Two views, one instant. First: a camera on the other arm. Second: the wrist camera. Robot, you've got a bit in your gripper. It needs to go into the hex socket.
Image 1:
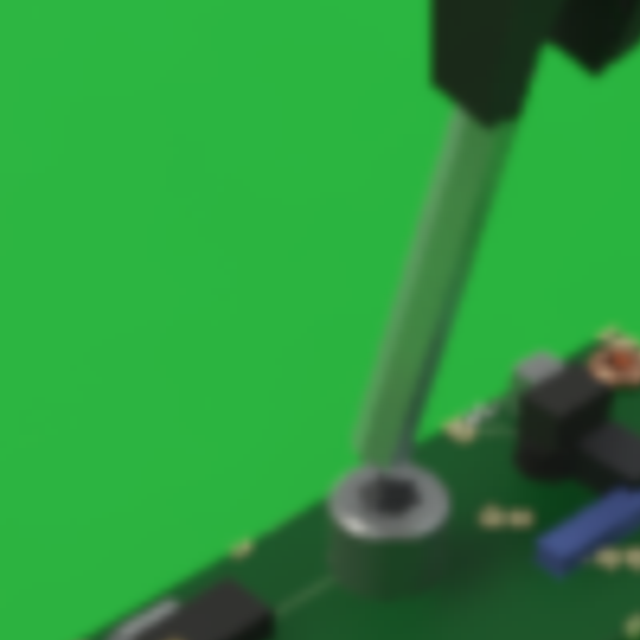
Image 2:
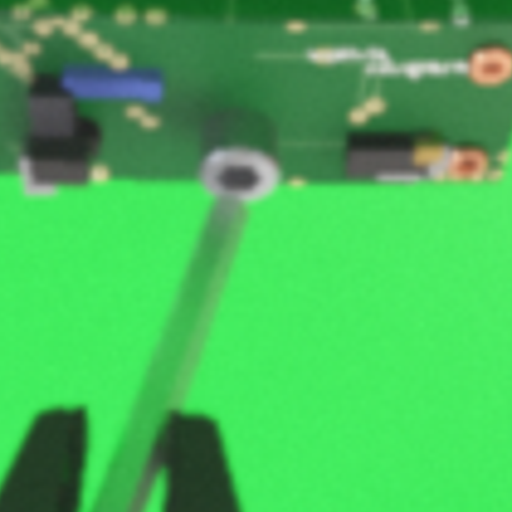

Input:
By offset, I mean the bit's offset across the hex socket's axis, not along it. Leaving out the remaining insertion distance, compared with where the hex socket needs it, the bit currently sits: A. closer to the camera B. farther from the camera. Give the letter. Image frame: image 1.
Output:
B
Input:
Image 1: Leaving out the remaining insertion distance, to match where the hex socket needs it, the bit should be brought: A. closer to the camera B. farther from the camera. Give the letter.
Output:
A
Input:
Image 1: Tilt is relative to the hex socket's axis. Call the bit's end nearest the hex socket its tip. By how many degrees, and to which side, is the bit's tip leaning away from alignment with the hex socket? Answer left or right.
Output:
13 degrees, left
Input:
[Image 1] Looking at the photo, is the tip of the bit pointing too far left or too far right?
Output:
It's pointing too far left.
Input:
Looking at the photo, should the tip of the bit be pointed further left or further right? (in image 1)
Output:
It should be pointed further right.
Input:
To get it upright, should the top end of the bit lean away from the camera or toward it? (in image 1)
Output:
toward
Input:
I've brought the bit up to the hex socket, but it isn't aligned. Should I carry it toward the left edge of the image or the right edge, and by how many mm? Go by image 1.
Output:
The right edge, 1.0 mm
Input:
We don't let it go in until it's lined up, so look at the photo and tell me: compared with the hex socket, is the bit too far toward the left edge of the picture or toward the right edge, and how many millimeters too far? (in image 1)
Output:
Toward the left edge, 1.0 mm
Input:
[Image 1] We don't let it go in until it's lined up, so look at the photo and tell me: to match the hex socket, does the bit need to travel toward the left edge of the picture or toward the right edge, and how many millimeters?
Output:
Toward the right edge, 1.0 mm
